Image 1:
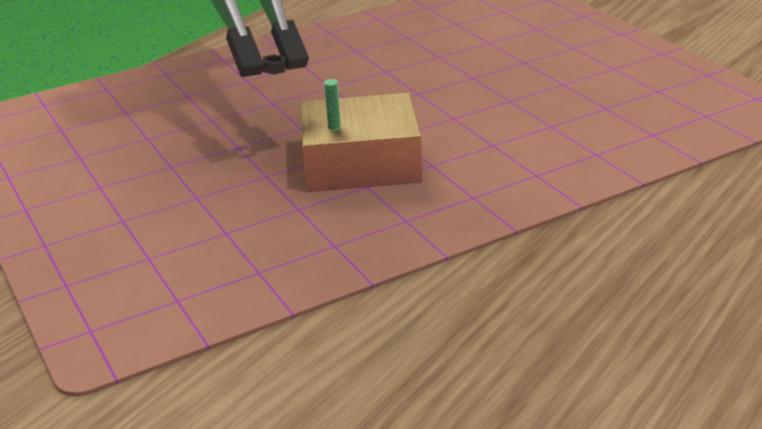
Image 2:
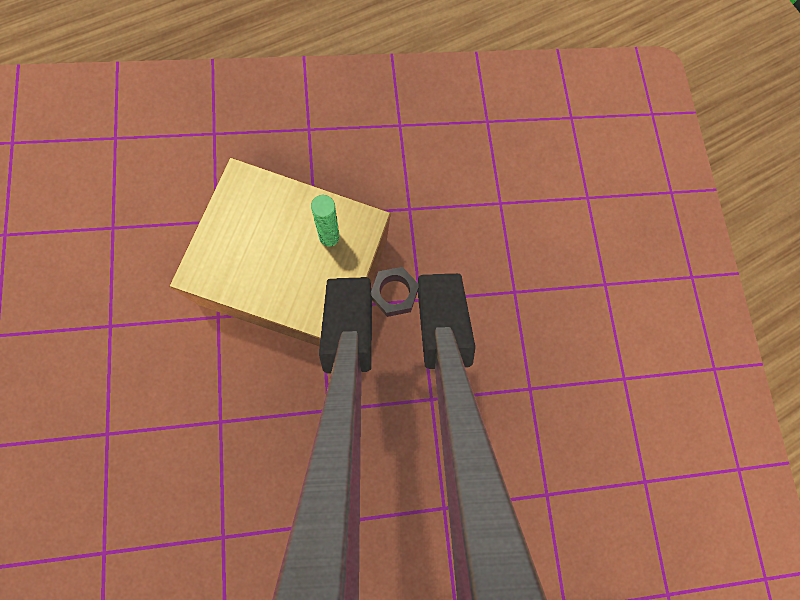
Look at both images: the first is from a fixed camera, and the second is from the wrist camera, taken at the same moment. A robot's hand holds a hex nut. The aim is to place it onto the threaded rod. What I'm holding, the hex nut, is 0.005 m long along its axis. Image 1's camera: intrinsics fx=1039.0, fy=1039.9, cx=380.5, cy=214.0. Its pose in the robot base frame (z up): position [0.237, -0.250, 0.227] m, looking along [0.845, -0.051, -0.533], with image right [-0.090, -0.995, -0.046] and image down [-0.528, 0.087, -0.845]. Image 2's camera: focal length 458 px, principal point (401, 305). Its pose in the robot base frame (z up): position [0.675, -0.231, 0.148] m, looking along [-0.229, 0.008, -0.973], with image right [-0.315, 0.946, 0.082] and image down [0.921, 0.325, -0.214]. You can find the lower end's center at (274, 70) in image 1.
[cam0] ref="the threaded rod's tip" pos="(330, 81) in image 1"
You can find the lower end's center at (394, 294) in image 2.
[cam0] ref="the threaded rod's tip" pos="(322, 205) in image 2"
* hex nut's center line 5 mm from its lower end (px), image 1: (273, 59)

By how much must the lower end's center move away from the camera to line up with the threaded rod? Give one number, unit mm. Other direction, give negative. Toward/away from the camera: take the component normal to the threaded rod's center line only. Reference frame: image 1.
-15.6

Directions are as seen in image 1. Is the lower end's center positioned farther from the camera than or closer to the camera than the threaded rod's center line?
farther
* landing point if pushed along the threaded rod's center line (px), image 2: (394, 295)
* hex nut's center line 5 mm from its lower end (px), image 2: (394, 289)

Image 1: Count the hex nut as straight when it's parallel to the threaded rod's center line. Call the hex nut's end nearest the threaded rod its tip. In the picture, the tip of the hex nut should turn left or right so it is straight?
right
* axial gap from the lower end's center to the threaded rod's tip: 0.5 mm
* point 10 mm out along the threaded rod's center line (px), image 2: (319, 186)
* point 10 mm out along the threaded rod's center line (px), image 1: (329, 59)
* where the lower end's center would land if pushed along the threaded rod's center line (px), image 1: (274, 71)
